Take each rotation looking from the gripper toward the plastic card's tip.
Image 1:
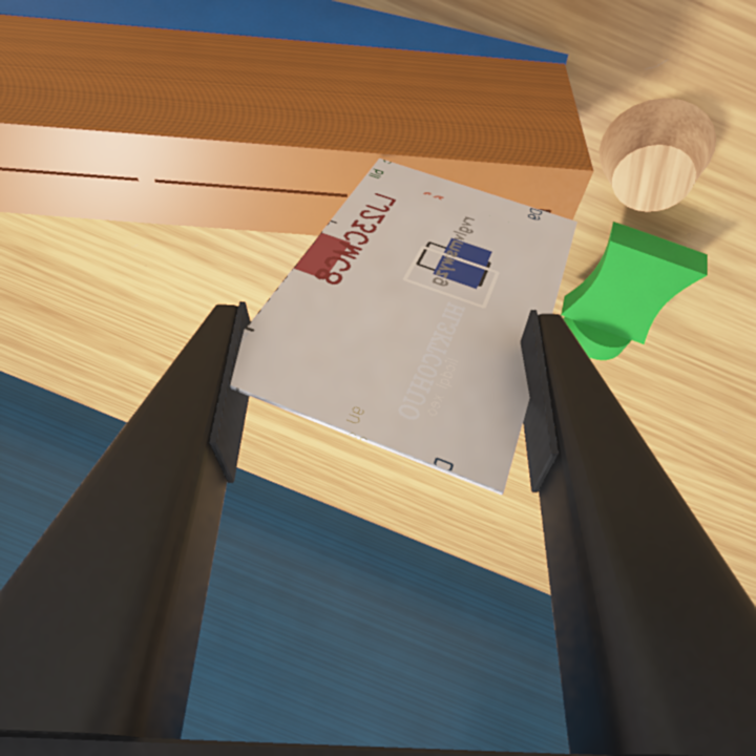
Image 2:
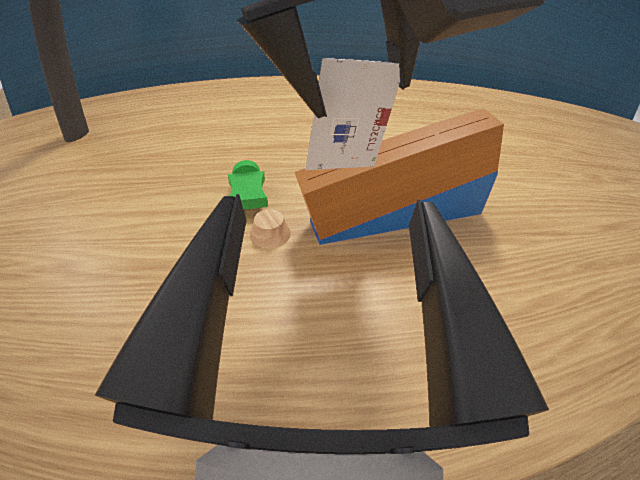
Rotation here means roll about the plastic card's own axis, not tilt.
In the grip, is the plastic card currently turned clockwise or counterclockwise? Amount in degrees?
7° clockwise
